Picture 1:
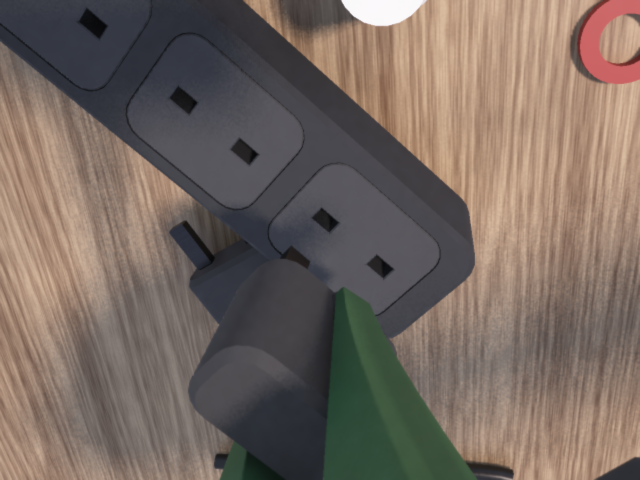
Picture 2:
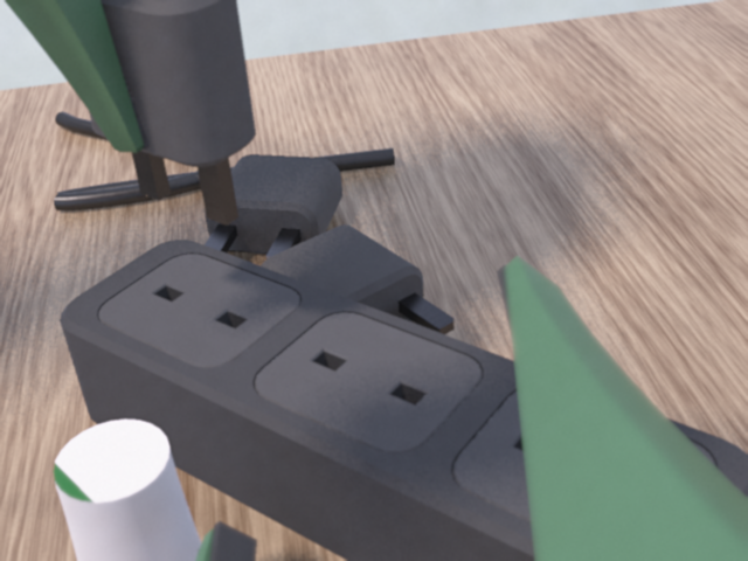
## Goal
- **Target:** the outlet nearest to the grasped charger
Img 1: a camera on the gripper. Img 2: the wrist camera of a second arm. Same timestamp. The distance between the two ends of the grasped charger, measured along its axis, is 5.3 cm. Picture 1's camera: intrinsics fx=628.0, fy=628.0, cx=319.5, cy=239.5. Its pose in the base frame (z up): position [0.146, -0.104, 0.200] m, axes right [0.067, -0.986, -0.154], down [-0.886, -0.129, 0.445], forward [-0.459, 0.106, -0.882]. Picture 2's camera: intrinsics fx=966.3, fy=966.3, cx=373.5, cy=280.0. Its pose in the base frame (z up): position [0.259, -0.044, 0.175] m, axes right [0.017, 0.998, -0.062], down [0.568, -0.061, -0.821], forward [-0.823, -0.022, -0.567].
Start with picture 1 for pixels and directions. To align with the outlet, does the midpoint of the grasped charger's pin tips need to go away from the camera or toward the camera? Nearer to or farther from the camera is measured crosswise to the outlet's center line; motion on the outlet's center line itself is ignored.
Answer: away
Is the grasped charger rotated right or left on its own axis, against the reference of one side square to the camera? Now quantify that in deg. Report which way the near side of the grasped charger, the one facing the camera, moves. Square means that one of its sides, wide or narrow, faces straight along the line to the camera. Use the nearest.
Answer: right, 28 degrees
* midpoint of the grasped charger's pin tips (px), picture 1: (328, 285)
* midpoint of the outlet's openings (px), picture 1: (352, 244)
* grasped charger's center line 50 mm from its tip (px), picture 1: (290, 423)
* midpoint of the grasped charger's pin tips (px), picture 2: (188, 207)
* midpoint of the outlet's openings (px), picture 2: (199, 305)
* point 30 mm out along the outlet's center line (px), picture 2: (178, 202)
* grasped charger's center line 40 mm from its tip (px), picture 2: (156, 42)
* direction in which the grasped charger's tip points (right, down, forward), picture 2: [0.06, 0.82, 0.57]
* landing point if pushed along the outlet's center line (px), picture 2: (209, 313)
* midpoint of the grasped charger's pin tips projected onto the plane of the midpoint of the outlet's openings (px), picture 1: (343, 232)
